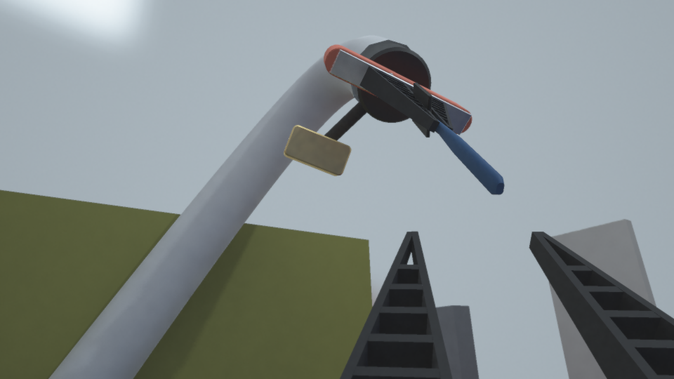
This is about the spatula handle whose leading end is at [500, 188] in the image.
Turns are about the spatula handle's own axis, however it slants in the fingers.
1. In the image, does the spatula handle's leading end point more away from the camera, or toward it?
toward
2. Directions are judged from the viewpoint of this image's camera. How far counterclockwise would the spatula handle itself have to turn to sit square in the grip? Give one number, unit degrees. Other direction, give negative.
-29
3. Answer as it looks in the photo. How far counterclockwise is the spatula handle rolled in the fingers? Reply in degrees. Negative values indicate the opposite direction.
29
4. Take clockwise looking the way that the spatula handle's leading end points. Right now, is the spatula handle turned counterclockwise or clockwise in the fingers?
clockwise
